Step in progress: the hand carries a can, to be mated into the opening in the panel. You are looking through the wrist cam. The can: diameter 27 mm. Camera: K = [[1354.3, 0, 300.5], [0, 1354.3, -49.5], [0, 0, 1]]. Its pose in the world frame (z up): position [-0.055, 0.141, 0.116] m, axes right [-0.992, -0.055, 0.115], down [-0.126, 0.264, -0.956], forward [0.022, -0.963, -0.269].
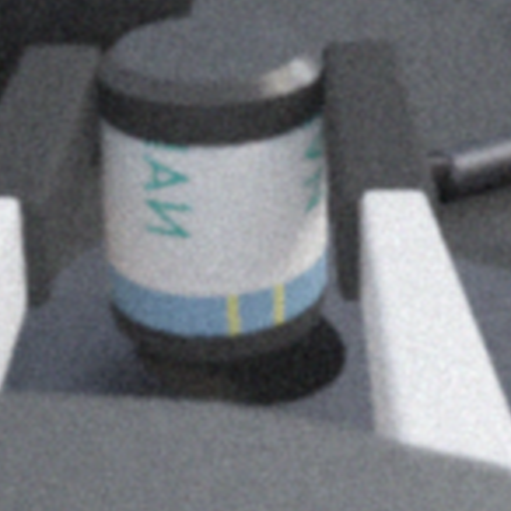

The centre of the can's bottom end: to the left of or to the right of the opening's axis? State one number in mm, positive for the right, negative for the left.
-3
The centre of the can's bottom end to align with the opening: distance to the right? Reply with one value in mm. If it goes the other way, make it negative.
3
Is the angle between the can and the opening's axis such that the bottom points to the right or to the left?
Right
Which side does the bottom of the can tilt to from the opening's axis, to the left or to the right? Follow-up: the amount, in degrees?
Right, 7°
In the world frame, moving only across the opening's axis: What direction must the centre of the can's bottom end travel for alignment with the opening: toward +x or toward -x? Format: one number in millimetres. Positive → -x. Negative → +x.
3
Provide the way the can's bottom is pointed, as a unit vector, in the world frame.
[-0.13, -0.01, -0.99]
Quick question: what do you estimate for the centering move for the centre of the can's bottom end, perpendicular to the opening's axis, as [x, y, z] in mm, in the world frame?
[-2.9, -5.2, 0.0]
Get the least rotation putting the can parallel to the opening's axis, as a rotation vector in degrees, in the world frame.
[1, -7, 0]
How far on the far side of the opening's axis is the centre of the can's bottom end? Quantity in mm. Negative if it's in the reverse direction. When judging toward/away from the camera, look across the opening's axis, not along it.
-5
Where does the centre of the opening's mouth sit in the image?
(240, 342)
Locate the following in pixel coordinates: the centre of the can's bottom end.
(218, 314)
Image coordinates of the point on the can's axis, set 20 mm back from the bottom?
(214, 169)
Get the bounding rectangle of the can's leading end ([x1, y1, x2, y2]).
[128, 269, 309, 365]
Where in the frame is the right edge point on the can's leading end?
(309, 314)
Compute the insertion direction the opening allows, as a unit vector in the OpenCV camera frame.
[-0.12, 0.96, 0.27]
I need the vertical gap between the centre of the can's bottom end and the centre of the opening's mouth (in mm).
7 mm
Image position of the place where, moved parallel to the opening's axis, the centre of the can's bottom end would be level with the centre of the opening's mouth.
(213, 361)
